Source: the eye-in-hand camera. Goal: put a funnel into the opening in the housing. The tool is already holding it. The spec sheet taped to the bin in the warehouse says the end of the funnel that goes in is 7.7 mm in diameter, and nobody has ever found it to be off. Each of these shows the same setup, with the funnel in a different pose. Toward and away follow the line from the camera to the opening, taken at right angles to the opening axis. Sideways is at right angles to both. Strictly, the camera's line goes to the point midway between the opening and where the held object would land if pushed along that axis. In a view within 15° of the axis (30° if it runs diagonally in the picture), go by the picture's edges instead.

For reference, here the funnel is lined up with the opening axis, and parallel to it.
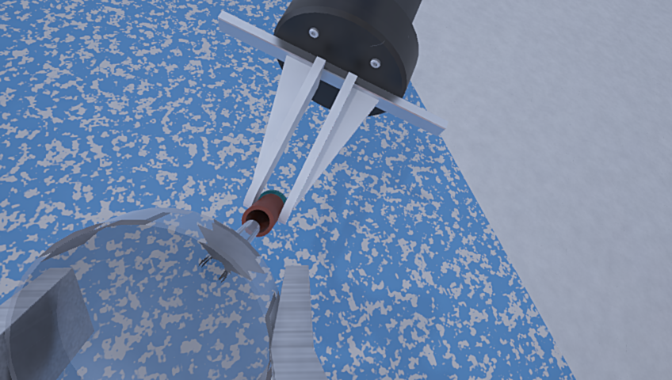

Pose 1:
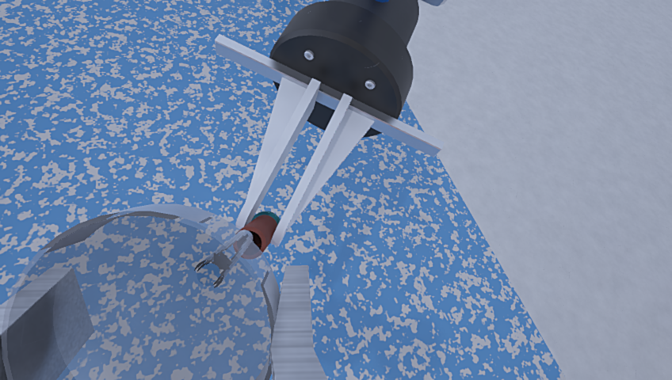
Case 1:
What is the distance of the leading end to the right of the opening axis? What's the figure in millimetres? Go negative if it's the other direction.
-0.2

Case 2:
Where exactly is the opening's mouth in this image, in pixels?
[249, 243]

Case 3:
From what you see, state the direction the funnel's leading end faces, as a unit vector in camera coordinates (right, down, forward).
[-0.06, -0.06, 1.00]

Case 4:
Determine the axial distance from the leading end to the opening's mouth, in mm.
7.2 mm

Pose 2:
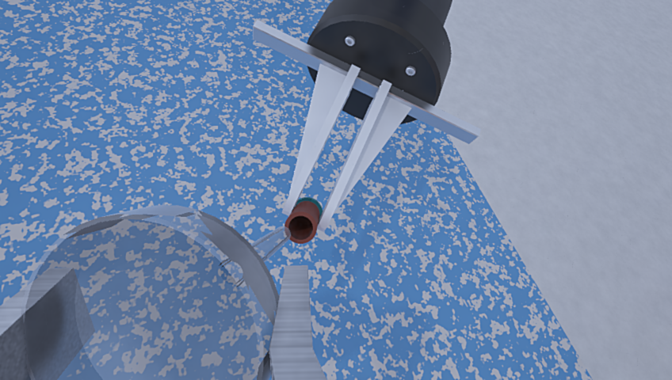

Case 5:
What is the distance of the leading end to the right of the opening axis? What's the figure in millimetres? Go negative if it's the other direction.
-5.9

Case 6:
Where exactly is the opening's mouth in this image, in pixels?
[300, 227]

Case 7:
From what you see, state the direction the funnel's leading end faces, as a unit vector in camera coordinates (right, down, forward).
[0.14, -0.08, 0.99]

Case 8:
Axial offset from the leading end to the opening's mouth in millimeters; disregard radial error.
Unclear from nearly end-on: roughly 2 to 18 mm. A side view would help.

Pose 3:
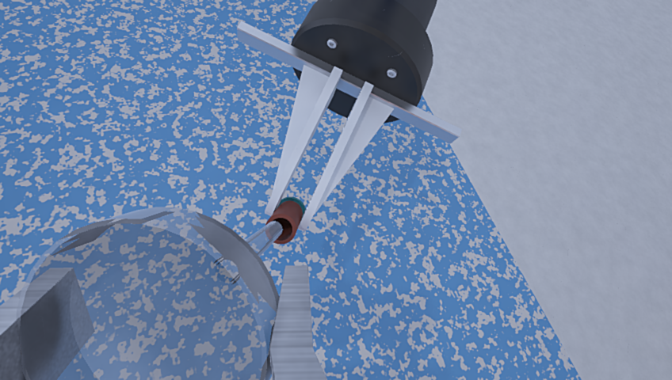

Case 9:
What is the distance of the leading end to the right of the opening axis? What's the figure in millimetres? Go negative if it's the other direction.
-2.1

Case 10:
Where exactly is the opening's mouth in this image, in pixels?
[280, 229]

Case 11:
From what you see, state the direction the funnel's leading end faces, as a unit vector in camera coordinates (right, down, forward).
[0.09, -0.11, 0.99]

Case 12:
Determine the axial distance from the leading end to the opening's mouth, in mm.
15.3 mm

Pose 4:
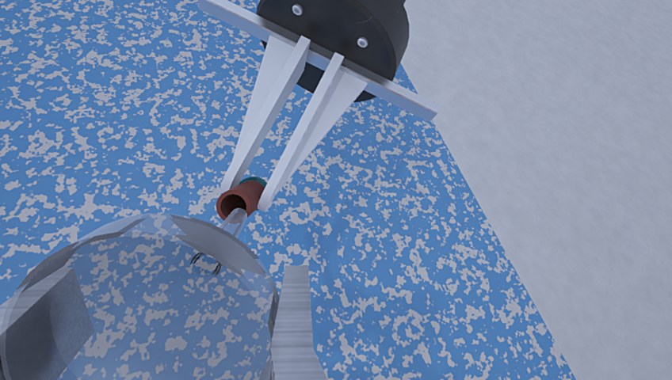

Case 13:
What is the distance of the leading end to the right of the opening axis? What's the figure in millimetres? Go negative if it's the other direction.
2.7

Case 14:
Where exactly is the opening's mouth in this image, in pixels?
[233, 206]

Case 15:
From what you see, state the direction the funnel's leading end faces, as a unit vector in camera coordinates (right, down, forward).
[-0.08, -0.19, 0.98]

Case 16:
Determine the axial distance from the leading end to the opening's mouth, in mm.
2.6 mm

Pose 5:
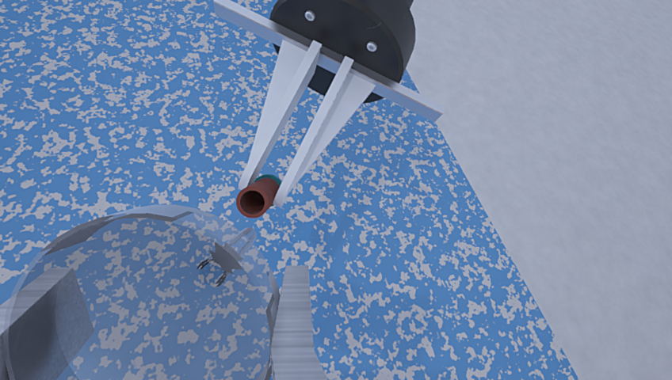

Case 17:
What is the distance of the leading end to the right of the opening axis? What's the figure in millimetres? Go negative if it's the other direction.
0.7

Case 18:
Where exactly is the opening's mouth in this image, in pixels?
[252, 202]

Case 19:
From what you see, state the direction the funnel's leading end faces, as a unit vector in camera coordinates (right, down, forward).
[-0.04, -0.07, 1.00]

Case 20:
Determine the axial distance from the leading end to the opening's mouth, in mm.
11.3 mm
